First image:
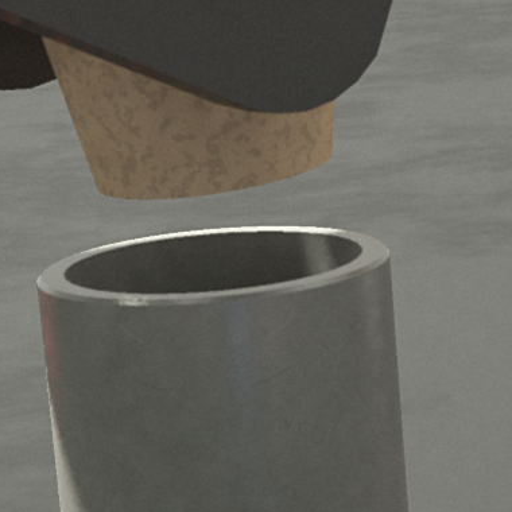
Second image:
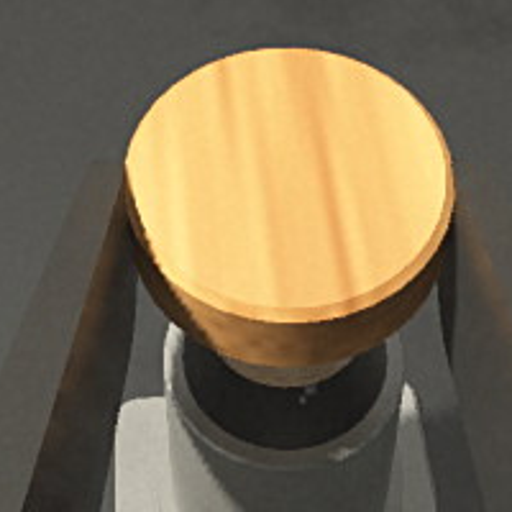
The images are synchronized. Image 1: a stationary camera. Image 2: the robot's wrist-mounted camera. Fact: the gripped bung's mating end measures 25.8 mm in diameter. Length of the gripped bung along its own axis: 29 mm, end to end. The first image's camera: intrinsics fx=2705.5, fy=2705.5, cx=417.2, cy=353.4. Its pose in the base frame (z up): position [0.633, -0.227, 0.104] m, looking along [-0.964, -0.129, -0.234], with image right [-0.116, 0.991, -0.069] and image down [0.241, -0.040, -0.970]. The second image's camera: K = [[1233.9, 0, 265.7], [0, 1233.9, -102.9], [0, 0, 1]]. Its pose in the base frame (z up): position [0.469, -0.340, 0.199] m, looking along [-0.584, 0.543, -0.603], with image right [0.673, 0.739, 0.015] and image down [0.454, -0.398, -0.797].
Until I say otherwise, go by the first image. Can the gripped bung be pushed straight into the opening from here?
No. Tilt the gripped bung's tail end 3.9° to the right, pivoting on its bottom. Shift the gripped bung 0.8 mm to the left and 0.6 mm nearer to the camera. Then push it straight in.
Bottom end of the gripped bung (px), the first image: (215,169)
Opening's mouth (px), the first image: (213,260)
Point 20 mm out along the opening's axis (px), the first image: (193,33)
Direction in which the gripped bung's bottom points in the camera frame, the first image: [0.13, 0.95, 0.27]
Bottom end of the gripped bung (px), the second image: (286,307)
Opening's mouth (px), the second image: (284,351)
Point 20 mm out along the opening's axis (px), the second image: (288,254)
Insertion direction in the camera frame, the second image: [-0.01, 0.80, 0.60]
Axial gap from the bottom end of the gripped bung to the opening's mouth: 7.9 mm
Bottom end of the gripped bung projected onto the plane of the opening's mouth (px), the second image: (284,344)
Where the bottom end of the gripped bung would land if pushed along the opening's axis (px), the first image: (222,258)
